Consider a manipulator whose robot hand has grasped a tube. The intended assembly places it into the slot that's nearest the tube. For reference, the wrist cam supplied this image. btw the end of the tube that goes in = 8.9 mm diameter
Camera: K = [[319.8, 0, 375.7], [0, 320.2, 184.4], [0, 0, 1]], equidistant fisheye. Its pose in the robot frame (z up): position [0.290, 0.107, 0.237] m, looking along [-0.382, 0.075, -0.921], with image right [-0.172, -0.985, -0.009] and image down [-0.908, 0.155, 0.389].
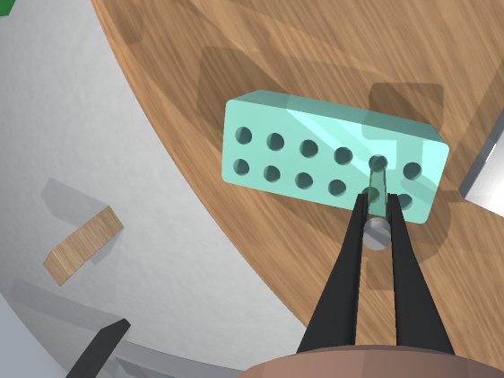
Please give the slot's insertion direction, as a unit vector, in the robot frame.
[0.00, 0.00, -1.00]

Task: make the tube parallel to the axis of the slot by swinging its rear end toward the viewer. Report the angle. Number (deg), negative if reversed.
0

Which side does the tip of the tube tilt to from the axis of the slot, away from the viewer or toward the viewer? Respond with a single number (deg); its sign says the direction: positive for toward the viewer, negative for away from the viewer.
0

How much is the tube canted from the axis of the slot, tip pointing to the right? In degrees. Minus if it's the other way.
0

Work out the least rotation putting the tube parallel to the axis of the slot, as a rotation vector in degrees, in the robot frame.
[0, 0, 0]

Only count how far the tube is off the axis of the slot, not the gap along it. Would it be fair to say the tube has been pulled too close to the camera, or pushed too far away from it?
pushed

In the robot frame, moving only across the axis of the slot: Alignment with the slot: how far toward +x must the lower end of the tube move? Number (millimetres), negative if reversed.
1.3

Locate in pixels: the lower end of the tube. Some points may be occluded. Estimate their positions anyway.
[377, 171]

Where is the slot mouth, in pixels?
[378, 163]

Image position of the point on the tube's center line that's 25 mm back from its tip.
[377, 187]

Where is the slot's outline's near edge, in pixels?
[378, 154]

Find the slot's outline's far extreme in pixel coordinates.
[378, 172]

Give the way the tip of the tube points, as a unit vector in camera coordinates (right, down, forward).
[0.01, -0.39, 0.92]

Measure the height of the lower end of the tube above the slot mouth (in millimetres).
9.1

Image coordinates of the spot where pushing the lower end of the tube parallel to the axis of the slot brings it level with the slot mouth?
[378, 165]

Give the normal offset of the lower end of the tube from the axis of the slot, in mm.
1.3
